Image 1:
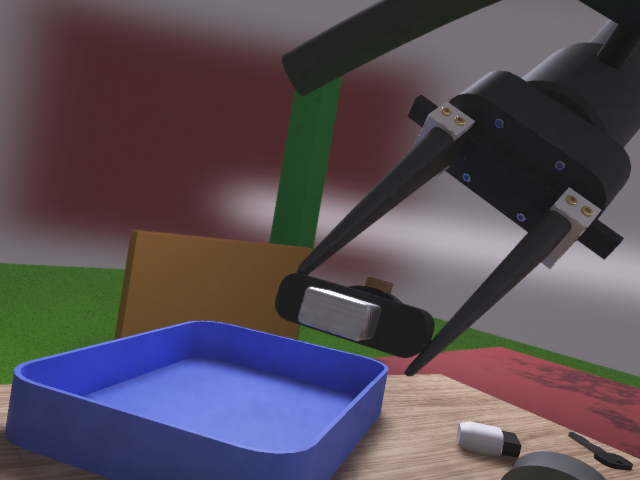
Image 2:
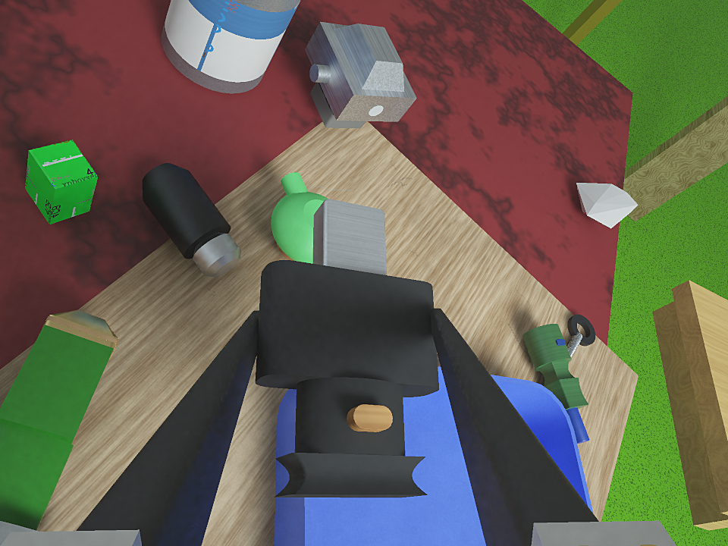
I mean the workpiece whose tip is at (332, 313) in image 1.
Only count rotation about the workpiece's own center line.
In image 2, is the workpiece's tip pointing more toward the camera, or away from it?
away
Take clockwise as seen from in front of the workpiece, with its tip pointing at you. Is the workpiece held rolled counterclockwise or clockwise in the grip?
counterclockwise
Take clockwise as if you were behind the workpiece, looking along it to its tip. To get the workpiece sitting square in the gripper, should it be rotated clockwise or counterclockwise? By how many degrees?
23° counterclockwise
